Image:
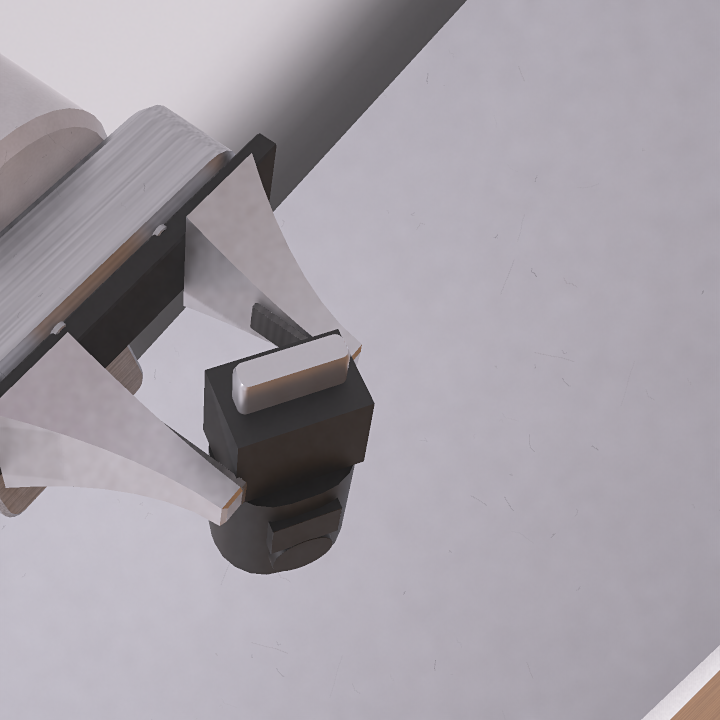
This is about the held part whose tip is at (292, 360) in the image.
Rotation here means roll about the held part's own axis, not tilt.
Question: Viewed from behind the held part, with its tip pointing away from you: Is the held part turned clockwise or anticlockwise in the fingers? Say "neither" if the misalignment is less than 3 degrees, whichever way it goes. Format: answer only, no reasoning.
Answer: anticlockwise

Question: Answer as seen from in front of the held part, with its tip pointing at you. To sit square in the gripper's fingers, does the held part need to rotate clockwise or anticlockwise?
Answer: anticlockwise

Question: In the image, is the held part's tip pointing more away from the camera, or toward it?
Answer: toward

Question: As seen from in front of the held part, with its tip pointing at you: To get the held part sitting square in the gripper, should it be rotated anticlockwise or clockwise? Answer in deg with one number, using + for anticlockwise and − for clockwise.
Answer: 32

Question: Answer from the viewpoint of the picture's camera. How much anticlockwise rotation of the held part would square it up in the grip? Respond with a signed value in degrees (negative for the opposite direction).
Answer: 32
